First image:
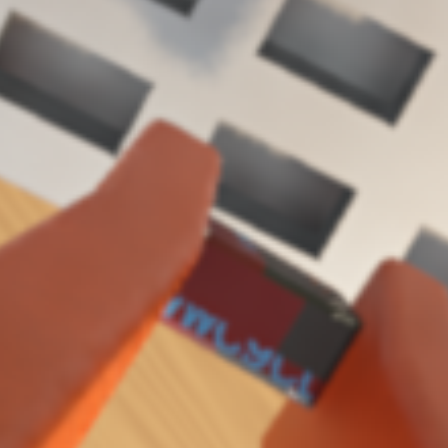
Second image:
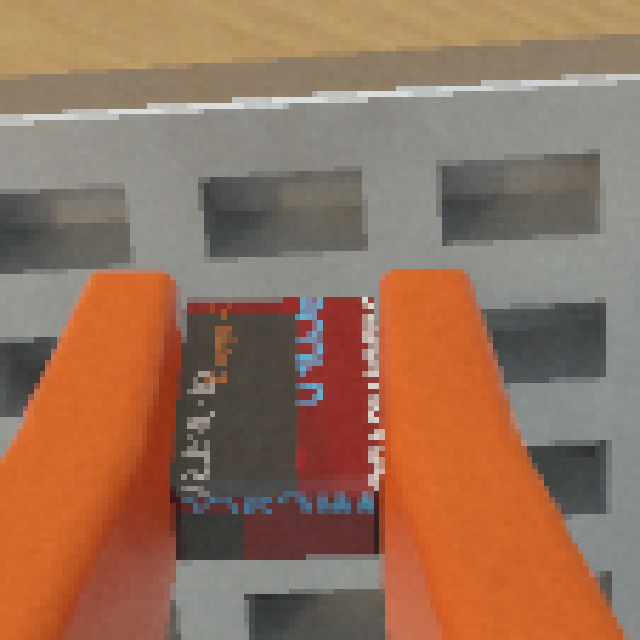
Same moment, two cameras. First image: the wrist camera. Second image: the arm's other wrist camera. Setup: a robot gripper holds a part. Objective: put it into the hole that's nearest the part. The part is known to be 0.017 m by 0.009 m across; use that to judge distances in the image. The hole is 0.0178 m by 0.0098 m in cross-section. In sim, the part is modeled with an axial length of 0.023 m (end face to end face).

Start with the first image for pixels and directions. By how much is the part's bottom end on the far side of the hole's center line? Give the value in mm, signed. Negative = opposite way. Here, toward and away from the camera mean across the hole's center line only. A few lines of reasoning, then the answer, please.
The first image: leading end at (242, 285), hole at (270, 191)
The second image: leading end at (281, 329), hole at (284, 214)
Let g be the gap along the axis, d the offset away from the first image's camera, and s the offset to the right in the first image
s ≈ -1.7 mm
In the first image it looks 9.6 mm out along the axis: 0.28 g + 0.96 d + 0.01 s = 9.6
In the second image it looks 10.5 mm out along the axis: 0.44 g - 0.78 d + 0.45 s = 10.5
Solving: g = 28.6 mm, d = 1.7 mm
Answer: 1.7
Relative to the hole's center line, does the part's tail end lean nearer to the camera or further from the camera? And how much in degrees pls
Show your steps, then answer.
If it were straight, the part would be seen about 19° from end-on
It's seen about 8° from end-on
Its tail end leans 19 - 8 = 11° nearer to the camera, so its leading end points further from the camera
Answer: 11° nearer
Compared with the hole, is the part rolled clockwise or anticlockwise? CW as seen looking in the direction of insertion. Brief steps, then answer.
Across its leading end, its midline runs from (223, 316) to (261, 254)
Matched to the hole, that would run from (225, 317) to (259, 252)
So it's rolled about 3° clockwise
Answer: clockwise
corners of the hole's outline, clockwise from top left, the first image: (220, 117), (359, 190), (318, 262), (180, 191)
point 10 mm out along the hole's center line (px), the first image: (267, 216)
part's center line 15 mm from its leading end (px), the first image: (251, 307)
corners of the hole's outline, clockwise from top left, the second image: (198, 179), (361, 168), (367, 249), (207, 260)
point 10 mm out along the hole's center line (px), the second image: (280, 257)
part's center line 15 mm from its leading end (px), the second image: (279, 453)
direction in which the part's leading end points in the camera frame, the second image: [-0.02, -0.51, 0.86]
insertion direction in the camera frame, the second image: [-0.01, -0.31, 0.95]
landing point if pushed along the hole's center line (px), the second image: (291, 195)
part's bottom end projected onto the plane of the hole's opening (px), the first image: (253, 204)
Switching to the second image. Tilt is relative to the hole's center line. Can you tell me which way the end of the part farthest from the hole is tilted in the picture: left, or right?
Right
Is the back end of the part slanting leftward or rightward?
It slants rightward.
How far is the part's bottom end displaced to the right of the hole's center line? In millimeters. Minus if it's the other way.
0.6
